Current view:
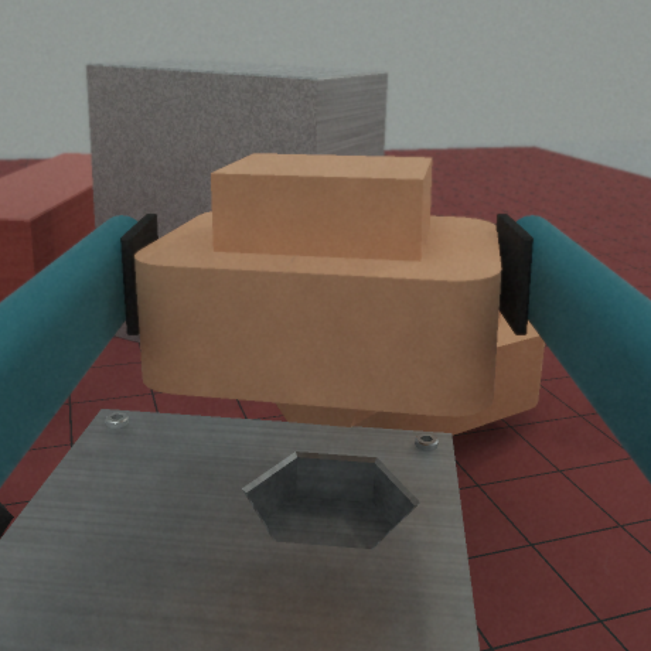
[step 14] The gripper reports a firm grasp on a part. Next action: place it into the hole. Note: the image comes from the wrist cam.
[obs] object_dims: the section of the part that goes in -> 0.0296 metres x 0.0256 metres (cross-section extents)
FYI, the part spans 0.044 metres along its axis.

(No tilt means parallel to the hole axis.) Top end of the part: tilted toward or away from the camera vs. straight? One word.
away
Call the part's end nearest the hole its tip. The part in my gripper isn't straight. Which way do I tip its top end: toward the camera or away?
Toward the camera.
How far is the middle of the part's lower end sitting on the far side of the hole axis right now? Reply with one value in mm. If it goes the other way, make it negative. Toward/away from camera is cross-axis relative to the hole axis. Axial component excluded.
6.9
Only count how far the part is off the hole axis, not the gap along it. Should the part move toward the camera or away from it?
toward
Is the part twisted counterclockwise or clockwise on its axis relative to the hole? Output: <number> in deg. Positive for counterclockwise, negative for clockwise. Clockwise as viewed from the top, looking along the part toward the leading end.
-5
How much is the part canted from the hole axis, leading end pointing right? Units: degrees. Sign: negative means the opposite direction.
2
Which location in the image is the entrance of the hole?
[330, 495]
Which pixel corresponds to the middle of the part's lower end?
[328, 400]
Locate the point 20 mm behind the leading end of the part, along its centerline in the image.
[328, 297]
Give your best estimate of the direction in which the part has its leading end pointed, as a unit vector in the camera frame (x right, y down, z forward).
[0.00, 0.97, 0.25]
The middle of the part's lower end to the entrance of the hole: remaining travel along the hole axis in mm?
15.4 mm
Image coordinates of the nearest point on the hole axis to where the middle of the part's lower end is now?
[332, 419]
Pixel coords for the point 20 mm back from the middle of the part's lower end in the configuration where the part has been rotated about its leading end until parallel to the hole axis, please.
[332, 298]
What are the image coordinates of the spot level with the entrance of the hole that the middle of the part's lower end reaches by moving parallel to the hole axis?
[326, 474]
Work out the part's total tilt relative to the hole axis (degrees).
3
